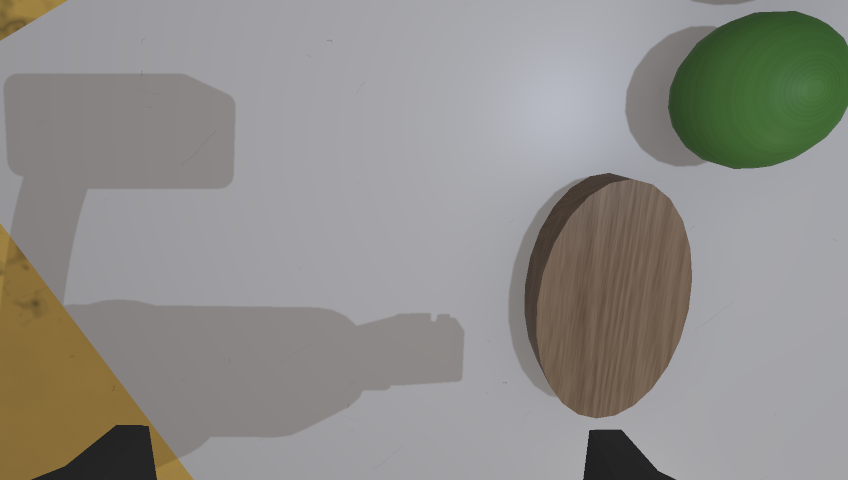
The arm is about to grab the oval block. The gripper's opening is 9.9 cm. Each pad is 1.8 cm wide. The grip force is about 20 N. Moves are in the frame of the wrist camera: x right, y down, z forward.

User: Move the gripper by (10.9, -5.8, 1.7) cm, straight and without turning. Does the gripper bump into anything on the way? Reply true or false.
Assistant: false

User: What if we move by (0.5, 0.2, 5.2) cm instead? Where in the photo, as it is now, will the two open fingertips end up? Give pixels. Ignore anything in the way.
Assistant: (257, 391) and (545, 394)

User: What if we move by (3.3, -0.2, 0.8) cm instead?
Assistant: (308, 435) and (706, 438)
